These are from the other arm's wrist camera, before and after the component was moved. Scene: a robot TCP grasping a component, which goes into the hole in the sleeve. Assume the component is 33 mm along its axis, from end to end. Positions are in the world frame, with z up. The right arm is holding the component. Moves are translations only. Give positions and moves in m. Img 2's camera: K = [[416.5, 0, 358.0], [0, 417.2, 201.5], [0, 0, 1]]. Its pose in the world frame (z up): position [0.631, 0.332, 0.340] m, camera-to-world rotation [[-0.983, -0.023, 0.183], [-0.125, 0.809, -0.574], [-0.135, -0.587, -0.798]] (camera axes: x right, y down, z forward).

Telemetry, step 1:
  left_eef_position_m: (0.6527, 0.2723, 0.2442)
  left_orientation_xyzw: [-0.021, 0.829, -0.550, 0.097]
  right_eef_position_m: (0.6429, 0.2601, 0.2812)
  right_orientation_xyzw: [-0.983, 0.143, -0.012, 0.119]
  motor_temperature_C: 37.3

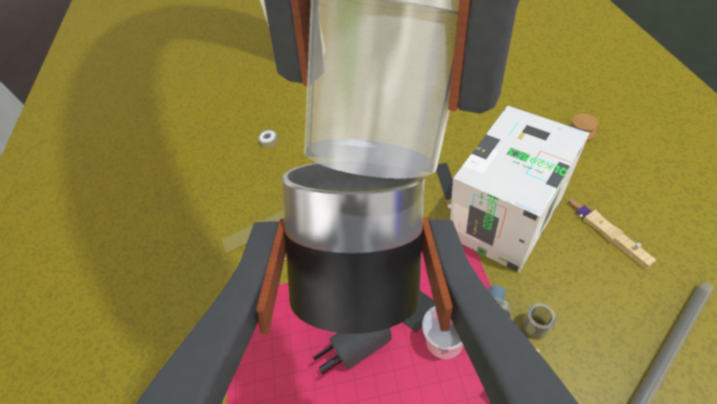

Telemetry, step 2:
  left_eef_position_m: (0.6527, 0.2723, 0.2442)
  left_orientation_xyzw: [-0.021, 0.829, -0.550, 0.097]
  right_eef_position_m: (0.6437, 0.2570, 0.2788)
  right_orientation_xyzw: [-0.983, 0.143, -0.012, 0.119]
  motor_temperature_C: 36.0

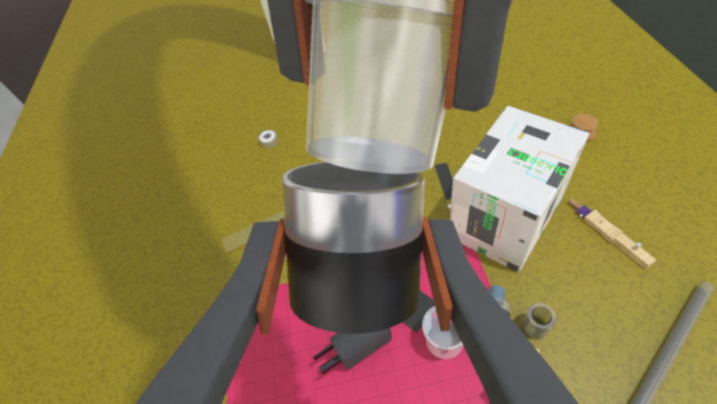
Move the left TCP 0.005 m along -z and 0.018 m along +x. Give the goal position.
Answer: (0.6707, 0.2723, 0.2392)
